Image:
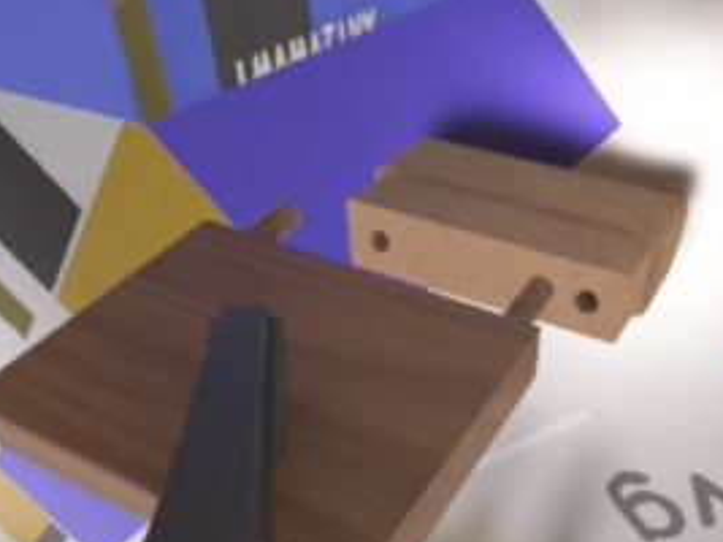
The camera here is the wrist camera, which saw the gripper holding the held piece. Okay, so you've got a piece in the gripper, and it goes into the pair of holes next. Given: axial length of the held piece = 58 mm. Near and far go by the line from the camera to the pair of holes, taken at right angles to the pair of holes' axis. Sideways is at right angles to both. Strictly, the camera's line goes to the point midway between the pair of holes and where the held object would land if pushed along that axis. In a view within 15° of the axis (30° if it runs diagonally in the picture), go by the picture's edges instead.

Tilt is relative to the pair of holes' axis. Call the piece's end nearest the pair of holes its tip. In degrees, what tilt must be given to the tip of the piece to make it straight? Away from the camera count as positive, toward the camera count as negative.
+5°
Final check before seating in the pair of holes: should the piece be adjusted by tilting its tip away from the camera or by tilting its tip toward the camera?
It should be adjusted by tilting its tip 5° away from the camera.
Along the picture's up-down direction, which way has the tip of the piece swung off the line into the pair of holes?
Upward
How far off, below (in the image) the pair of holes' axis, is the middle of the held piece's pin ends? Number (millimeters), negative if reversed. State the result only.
-11
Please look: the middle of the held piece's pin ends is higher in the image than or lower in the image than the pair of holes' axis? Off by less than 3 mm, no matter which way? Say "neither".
higher
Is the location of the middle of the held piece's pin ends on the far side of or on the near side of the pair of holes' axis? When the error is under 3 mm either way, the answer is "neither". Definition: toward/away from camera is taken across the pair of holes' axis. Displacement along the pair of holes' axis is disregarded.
near side
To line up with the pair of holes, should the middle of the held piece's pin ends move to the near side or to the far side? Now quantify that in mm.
far side, 13 mm
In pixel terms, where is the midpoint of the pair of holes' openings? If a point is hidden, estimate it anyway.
[477, 270]
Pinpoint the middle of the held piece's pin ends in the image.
[409, 246]
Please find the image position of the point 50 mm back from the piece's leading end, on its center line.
[197, 457]
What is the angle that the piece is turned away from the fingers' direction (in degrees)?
39 deg
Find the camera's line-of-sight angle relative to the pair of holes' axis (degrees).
38 deg
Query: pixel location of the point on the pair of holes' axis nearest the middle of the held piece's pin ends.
[411, 336]
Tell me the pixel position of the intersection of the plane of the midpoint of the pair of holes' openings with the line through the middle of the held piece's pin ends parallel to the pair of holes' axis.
[481, 185]
